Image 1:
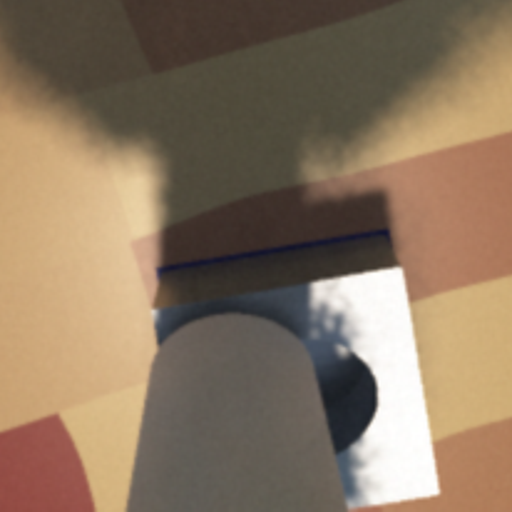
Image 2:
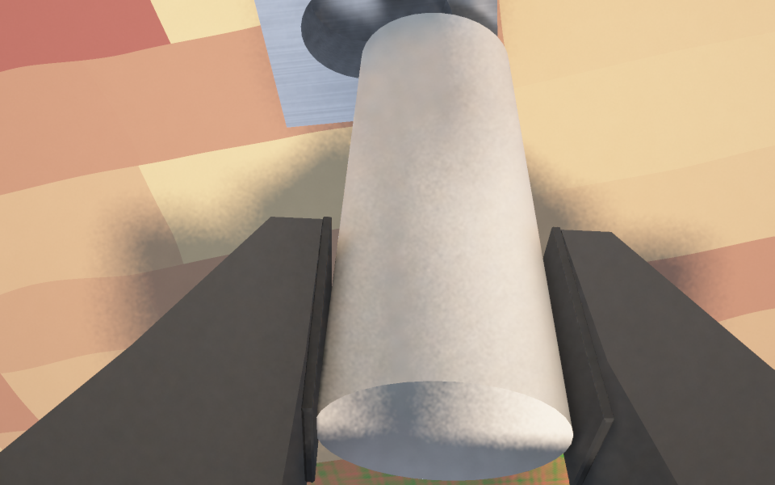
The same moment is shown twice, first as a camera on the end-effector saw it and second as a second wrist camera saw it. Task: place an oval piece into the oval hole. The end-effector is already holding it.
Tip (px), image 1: (232, 376)
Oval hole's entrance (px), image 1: (297, 402)
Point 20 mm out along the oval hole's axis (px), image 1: (305, 468)
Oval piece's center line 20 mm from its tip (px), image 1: (234, 434)
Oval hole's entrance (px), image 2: (376, 27)
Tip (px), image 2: (434, 64)
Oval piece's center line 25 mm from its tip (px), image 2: (436, 143)
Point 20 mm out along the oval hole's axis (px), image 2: (374, 81)
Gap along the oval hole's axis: 2.6 mm
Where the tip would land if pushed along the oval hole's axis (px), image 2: (434, 58)
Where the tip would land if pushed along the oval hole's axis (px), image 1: (232, 369)

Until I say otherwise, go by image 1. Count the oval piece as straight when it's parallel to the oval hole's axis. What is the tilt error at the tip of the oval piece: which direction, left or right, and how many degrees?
Left, 2°

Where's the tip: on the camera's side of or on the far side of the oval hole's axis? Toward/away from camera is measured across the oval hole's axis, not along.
Camera's side

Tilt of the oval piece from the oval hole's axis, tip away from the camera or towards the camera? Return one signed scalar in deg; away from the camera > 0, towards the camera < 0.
2

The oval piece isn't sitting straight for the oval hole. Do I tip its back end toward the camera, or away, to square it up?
Away

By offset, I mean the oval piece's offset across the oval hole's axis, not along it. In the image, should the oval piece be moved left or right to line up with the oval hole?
Right

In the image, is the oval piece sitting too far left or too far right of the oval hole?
Left

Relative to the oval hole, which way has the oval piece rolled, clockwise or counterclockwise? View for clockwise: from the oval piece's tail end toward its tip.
Clockwise

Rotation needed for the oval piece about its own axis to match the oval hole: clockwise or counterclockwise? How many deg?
10° counterclockwise

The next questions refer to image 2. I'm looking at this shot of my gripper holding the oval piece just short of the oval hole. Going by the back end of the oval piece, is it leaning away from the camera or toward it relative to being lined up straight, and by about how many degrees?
Away from the camera, 2°

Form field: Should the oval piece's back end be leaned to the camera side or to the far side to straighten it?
The back end should be leaned 2° to the camera side.
